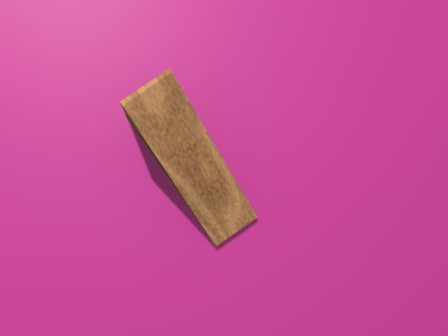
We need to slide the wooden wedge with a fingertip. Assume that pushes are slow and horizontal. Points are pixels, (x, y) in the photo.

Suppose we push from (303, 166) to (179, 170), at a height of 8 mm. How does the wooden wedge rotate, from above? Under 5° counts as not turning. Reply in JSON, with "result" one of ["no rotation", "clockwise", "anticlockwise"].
{"result": "clockwise"}
